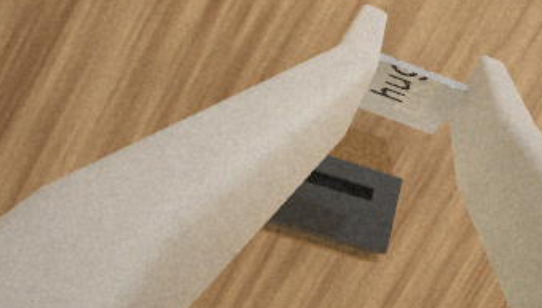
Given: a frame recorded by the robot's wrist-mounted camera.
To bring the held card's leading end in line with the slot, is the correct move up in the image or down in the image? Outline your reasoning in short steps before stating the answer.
Leading end at x=394, y=117, slot at x=338, y=184
Gap along the axis ≈ 45.1 mm
Pushed straight in, it lands at x=361, y=146
Its miss has a component of 38.0 px up in the image
Scale that way ≈ 2.84 px/mm
Offset = 38.0 / 2.84 = 13.4 mm
=> Down
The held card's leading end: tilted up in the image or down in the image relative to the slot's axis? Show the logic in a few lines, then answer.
Leading end at x=394, y=117
30 mm back along its center line: x=417, y=74
If it were straight, that would be at x=428, y=86
The difference has a component of 11.5 px up in the image
At about 4.02 px/mm, that's 11.5 / 4.02 = 2.9 mm
Its tail end leans asin(2.9 / 30) = 6° that way, so its leading end points down in the image
=> Down
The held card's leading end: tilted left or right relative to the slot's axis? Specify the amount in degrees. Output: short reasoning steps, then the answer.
Leading end at x=394, y=117
30 mm back along its center line: x=417, y=74
If it were straight, that would be at x=428, y=86
The difference has a component of 9.9 px left
At about 4.0 px/mm, that's 9.9 / 4.0 = 2.5 mm
Its tail end leans asin(2.5 / 30) = 5° that way, so its leading end points right
=> Right, 5 deg
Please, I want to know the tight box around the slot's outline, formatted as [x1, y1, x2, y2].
[301, 167, 373, 200]
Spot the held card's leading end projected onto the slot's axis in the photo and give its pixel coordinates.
x=365, y=163
